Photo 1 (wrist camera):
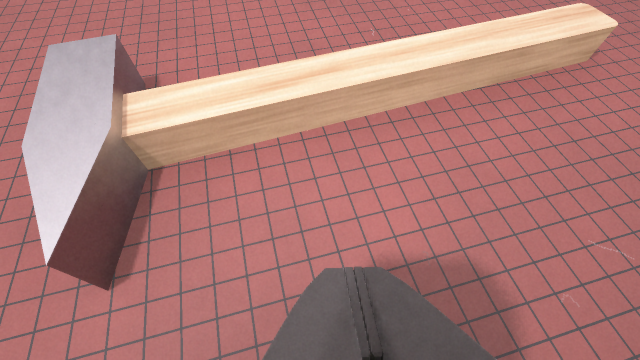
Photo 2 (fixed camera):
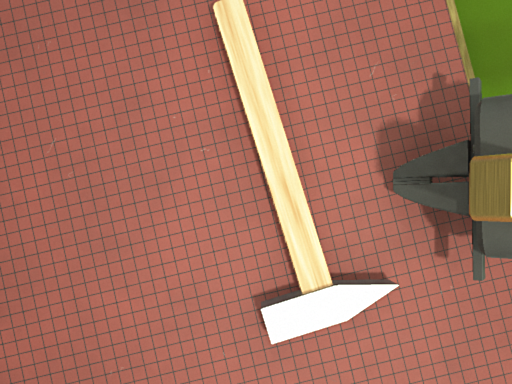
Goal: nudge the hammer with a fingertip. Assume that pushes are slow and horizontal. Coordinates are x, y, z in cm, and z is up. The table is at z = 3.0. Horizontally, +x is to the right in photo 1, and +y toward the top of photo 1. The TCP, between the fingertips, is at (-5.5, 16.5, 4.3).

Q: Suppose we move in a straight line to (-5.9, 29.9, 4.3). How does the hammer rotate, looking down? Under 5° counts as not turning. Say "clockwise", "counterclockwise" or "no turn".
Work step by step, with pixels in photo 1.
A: The push goes from (352, 275) to (329, 13).
In photo 1, it goes mostly up.
The center of mass is at (142, 120).
The push's line passes right of the center of mass.
Pushing up, right of the center of mass, turns it counterclockwise.
Answer: counterclockwise

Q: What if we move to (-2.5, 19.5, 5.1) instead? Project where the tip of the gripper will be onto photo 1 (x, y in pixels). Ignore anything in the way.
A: (446, 168)

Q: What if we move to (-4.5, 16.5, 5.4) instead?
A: (399, 262)

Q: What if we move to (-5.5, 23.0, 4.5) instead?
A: (342, 104)
